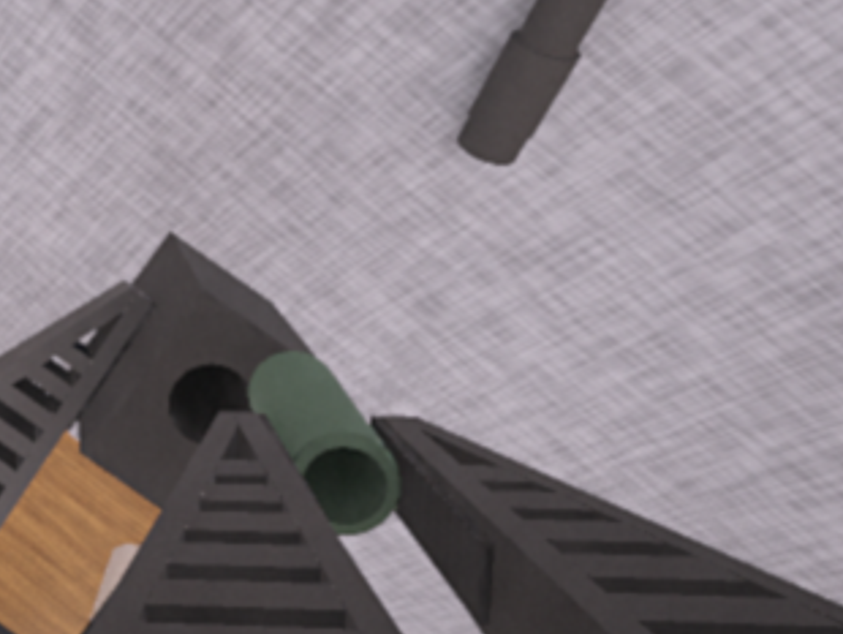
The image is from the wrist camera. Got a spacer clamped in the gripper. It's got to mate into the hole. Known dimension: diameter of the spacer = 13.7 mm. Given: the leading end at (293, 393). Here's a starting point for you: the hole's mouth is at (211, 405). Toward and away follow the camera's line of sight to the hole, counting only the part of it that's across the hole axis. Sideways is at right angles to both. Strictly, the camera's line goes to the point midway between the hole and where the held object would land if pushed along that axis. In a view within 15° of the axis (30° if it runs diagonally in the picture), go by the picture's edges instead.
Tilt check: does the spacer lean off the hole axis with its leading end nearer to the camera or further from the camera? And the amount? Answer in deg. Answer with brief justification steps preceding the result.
If it were straight, the spacer would be seen about 27° from end-on
It's seen about 26° from end-on
Its rear end leans 27 - 26 = 1° nearer to the camera, so its leading end points further from the camera
Answer: Further, 1 degree

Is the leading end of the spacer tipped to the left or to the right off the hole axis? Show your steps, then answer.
Leading end at (293, 393)
20 mm back along its center line: (327, 456)
If it were straight, that would be at (335, 456)
The difference has a component of 6.4 px to the left
At about 7.65 px/mm, that's 6.4 / 7.65 = 0.8 mm
Its rear end leans asin(0.8 / 20) = 2° that way, so its leading end points to the right
Answer: Right

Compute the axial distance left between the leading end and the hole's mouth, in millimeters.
9.8 mm

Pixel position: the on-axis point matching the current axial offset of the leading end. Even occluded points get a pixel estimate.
(222, 431)

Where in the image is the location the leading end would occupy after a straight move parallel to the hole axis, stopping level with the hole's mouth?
(277, 369)

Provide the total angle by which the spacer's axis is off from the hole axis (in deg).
3 degrees
